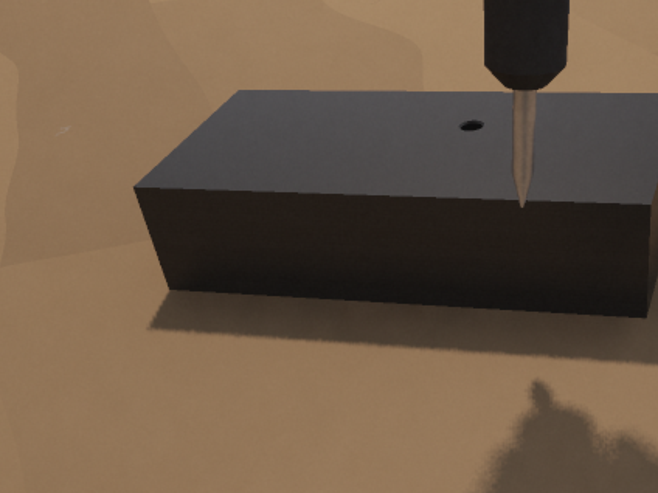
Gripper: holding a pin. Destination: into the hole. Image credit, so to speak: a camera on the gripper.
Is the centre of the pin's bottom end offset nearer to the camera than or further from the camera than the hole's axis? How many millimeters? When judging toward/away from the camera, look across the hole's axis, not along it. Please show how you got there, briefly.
Lower end at x=522, y=206, hole at x=471, y=125
Gap along the axis ≈ 1.1 mm
Pushed straight in, it lands at x=522, y=215
Its miss has a component of 94.0 px nearer to the camera
Scale that way ≈ 3.3 px/mm
Offset = 94.0 / 3.3 = 28.5 mm
=> Nearer, 28.5 mm
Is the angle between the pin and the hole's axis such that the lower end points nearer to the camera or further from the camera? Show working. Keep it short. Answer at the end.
If it were straight, the pin would be seen about 65° from end-on
It's seen about 69° from end-on
Its tail end leans 69 - 65 = 4° further from the camera, so its lower end points nearer to the camera
=> Nearer
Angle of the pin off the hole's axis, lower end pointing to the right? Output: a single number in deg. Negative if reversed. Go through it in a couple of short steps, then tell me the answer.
Lower end at x=522, y=206
10 mm back along its center line: x=524, y=115
If it were straight, that would be at x=516, y=117
The difference has a component of 7.5 px to the right
At about 9.13 px/mm, that's 7.5 / 9.13 = 0.8 mm
Its tail end leans asin(0.8 / 10) = 5° that way, so its lower end points to the left
=> -5
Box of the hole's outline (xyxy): [460, 121, 482, 130]
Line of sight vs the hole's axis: 69 deg
